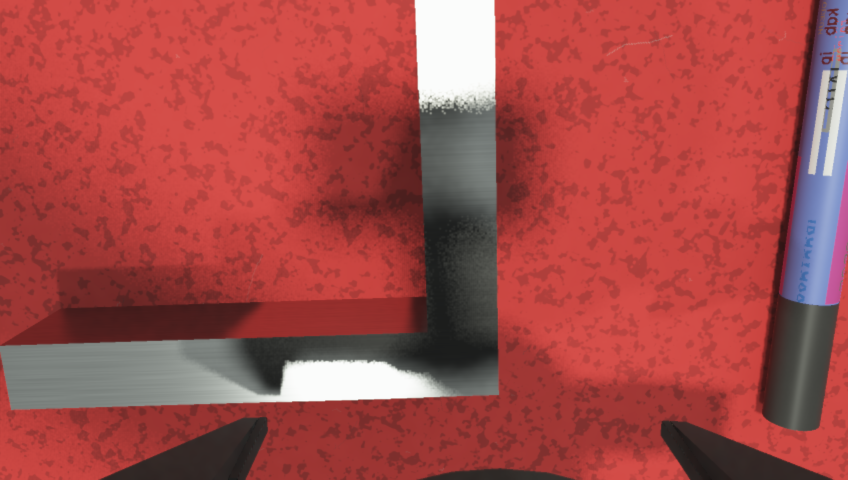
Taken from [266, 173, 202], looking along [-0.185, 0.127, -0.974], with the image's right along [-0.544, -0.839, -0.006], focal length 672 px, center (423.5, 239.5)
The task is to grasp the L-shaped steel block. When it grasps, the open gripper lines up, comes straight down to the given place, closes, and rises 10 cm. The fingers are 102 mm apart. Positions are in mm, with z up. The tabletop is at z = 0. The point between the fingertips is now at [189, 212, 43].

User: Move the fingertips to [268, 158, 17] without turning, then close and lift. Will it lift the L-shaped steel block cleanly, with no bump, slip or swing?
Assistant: No.
